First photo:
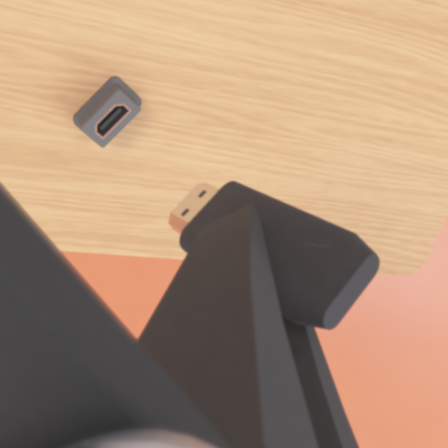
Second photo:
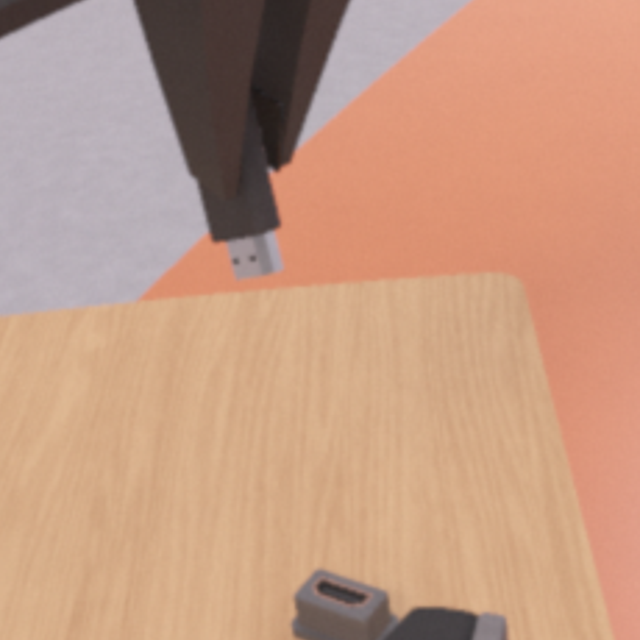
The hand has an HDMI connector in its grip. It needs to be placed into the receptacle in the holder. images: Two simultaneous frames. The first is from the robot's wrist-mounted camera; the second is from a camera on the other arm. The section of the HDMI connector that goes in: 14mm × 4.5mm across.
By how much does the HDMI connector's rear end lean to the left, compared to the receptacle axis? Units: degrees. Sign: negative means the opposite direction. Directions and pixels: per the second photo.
7

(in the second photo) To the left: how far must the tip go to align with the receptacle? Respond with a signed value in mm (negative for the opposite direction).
-8.7

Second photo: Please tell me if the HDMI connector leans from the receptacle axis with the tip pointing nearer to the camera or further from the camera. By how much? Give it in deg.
21° nearer

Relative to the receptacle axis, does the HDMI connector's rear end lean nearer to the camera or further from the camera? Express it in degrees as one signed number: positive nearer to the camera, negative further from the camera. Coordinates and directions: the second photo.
-21

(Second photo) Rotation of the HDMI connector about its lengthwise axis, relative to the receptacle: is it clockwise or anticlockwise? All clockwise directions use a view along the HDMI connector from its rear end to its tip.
Clockwise

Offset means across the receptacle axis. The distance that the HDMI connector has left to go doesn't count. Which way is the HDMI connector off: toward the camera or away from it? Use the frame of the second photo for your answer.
Away from the camera, 7.0 mm.

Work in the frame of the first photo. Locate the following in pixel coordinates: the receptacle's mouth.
(111, 119)

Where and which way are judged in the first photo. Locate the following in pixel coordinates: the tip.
(187, 203)

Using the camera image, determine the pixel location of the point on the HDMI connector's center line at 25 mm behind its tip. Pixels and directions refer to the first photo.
(256, 240)

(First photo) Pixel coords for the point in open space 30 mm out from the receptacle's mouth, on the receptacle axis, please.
(122, 148)

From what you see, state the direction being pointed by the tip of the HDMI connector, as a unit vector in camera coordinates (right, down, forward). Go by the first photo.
[-0.61, -0.27, 0.75]

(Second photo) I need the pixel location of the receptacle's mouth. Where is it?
(340, 593)

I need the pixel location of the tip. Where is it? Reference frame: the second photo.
(256, 276)

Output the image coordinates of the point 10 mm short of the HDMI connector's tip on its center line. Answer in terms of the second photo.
(245, 231)

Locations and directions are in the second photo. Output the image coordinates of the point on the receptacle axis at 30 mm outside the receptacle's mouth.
(325, 499)

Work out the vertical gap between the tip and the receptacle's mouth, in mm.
86.9

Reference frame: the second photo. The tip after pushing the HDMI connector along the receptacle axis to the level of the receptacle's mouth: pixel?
(303, 581)

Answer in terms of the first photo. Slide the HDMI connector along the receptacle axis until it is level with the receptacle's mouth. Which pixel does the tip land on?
(131, 99)
